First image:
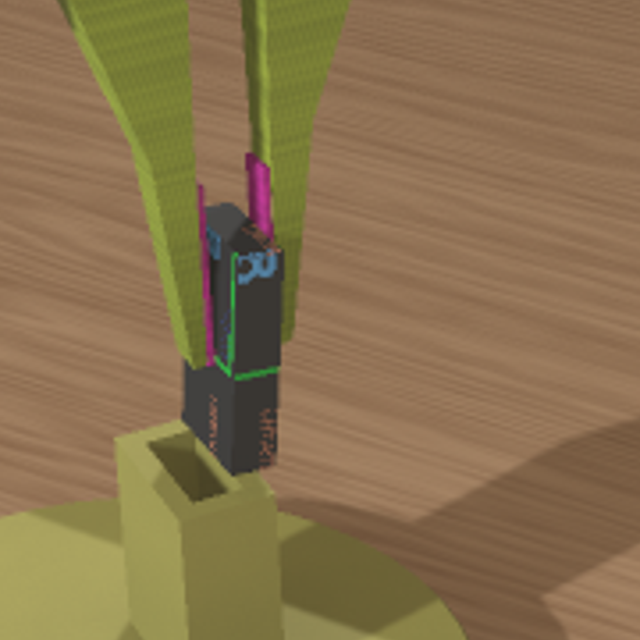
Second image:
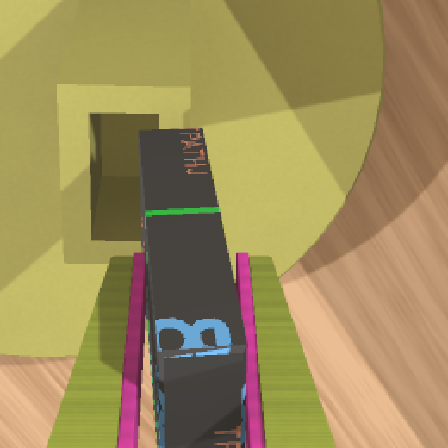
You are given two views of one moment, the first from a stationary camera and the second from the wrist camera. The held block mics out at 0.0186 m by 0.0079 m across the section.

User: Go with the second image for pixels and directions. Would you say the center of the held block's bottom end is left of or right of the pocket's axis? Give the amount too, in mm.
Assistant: Right, 6.1 mm

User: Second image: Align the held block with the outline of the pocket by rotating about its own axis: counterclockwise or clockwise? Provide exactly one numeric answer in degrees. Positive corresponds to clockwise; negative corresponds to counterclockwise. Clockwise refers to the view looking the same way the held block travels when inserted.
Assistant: 1.5

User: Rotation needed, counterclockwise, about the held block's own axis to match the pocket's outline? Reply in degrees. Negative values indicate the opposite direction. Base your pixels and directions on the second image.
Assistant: -1.5

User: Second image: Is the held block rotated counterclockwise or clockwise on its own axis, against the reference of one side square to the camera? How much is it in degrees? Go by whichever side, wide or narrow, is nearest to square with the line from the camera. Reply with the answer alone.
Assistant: Clockwise, 5.8 degrees

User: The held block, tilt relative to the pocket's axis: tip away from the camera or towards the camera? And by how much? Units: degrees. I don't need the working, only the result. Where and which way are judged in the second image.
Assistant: Away, 0.6 degrees

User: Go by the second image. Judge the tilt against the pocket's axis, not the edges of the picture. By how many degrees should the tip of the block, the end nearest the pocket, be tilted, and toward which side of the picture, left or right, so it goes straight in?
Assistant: 5.3° to the right

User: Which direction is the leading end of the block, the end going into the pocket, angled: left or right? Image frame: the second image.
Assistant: left

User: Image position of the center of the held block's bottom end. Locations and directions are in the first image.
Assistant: x=228, y=445

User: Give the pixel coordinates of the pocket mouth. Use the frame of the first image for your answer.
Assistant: x=193, y=465

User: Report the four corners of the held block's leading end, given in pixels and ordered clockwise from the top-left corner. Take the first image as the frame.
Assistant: x=185, y=423, x=224, y=415, x=271, y=467, x=232, y=476

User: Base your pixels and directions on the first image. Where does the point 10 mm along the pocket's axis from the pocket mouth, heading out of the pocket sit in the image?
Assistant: x=189, y=412

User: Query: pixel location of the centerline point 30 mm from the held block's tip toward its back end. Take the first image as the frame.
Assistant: x=233, y=279

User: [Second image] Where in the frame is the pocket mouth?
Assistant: x=124, y=179

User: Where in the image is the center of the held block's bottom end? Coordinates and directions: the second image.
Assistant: x=170, y=190

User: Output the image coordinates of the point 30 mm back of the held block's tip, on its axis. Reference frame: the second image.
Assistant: x=193, y=360

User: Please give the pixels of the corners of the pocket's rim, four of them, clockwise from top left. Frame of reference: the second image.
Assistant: x=88, y=112, x=158, y=114, x=157, y=241, x=91, y=240

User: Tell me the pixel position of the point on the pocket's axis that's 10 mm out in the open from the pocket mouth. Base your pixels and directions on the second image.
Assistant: x=118, y=225

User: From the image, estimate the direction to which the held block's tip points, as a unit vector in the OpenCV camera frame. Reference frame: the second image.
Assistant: [-0.09, -0.43, 0.90]

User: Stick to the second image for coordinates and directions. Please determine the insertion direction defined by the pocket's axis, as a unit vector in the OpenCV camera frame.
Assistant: [0.00, -0.43, 0.90]

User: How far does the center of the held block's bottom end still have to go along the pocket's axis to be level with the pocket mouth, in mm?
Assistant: 2.0 mm

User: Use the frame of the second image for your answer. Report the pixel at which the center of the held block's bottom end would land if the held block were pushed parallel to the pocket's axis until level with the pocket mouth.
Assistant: x=171, y=181

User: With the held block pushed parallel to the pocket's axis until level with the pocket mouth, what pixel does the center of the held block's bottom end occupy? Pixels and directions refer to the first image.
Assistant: x=228, y=455

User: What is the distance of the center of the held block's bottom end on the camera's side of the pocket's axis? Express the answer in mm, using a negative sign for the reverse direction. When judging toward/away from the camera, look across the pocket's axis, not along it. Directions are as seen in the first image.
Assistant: -2.0

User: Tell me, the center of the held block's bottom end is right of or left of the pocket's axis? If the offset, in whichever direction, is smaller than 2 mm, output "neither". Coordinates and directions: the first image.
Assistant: Right

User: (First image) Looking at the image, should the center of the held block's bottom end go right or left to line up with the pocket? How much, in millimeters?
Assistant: Left, 5.7 mm
